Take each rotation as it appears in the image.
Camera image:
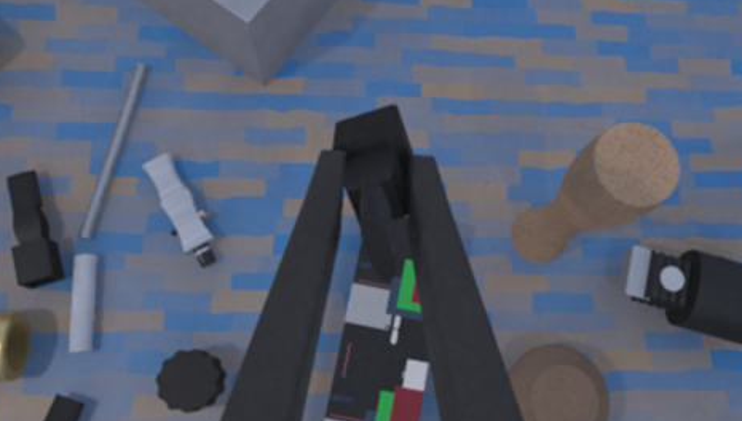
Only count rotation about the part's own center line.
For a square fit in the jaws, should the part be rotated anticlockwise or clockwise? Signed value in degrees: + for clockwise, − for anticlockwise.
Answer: 22
